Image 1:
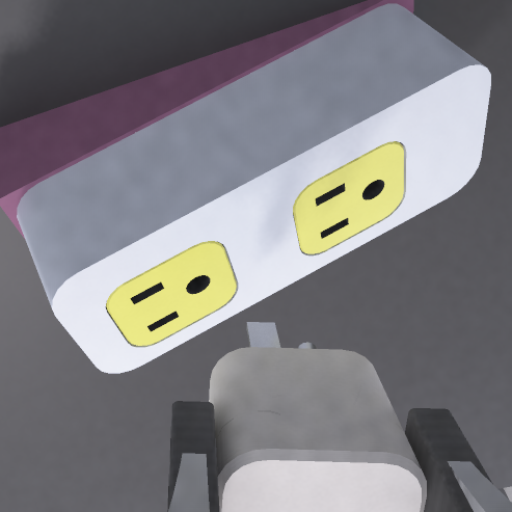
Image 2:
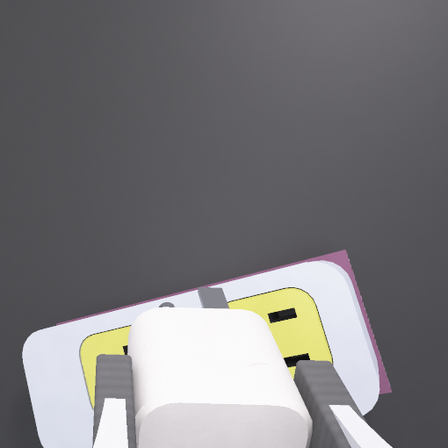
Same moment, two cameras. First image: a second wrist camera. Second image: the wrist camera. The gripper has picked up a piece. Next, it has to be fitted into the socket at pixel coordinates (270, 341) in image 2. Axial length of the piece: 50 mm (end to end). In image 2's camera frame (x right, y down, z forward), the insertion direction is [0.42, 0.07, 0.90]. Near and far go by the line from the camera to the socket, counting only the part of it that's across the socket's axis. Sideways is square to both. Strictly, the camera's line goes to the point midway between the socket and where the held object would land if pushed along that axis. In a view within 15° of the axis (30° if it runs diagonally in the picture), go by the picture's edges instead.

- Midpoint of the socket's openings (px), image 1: (175,297)
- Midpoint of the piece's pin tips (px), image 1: (280,349)
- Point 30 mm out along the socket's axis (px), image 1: (235,405)
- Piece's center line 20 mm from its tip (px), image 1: (293,401)
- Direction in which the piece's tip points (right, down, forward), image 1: [0.01, -0.36, 0.93]
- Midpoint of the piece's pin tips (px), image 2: (188,309)
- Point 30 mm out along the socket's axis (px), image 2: (250,359)
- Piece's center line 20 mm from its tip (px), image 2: (199,353)
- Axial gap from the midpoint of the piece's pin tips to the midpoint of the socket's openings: 16.8 mm
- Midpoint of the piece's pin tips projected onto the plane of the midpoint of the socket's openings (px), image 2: (204,304)
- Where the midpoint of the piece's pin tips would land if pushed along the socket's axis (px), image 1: (246,296)

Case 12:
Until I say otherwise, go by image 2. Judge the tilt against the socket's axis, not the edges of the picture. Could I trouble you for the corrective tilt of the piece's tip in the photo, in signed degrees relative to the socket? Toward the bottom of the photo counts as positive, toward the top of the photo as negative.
+25°

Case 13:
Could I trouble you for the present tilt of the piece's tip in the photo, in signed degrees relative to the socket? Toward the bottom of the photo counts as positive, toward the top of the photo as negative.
-25°

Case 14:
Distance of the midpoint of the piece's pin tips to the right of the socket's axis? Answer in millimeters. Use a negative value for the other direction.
-18.9

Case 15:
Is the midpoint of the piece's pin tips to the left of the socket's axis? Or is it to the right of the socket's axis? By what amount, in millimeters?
18.9 mm left

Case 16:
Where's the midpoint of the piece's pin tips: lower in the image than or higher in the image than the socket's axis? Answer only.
Higher

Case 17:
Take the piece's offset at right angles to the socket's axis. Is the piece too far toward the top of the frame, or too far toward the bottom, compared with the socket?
Too far toward the top

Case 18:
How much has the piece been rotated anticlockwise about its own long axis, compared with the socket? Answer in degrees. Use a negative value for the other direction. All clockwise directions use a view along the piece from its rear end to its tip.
-23

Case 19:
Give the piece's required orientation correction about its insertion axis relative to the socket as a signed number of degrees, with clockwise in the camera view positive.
-23°

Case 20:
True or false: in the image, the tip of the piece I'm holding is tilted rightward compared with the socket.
False

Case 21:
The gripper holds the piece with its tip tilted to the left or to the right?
The tip is tilted to the left.
